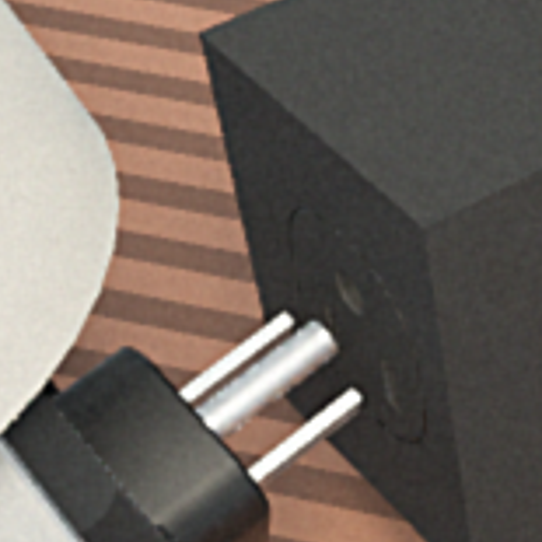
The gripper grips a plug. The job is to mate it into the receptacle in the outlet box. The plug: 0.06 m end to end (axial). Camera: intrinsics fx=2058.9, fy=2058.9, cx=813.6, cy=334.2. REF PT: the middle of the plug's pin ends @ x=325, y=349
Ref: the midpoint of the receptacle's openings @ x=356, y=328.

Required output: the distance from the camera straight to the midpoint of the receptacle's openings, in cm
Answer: 25.8 cm

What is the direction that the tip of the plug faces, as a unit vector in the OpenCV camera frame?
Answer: [0.69, -0.60, 0.39]

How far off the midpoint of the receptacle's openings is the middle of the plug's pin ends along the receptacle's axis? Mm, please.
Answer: 4.0 mm

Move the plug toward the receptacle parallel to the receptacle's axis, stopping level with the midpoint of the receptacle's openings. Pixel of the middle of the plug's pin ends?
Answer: x=353, y=334

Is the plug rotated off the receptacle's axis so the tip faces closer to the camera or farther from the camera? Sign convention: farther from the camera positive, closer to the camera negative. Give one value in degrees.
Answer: -5

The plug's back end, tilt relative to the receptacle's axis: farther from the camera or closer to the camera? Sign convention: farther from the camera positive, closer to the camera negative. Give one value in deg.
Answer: 5

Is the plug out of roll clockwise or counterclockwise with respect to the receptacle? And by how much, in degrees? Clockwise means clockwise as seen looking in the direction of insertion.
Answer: 30° clockwise

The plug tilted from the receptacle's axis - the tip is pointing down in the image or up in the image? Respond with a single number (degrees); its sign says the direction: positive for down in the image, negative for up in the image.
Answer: -10

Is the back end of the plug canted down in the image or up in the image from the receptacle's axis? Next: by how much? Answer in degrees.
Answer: 10° down

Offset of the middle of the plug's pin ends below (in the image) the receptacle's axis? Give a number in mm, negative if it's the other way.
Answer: 0.6

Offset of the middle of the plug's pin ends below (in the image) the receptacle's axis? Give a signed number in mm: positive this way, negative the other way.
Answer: 0.6

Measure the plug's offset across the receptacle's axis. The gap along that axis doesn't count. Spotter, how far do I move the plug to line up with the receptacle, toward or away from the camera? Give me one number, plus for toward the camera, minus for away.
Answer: +2.0 mm

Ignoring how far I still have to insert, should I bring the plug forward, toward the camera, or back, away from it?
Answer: I should bring it forward.
